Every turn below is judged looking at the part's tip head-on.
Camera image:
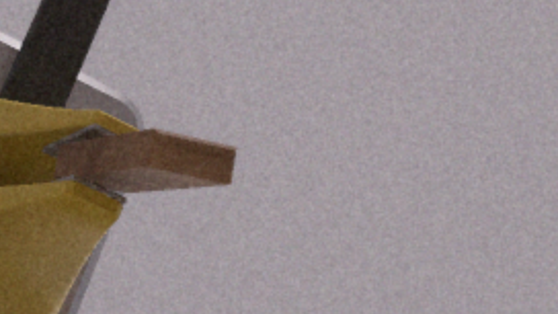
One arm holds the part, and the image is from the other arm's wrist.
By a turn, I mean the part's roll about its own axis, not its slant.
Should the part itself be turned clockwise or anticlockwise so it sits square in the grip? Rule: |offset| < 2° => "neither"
Clockwise
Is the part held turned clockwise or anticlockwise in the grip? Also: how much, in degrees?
14° anticlockwise
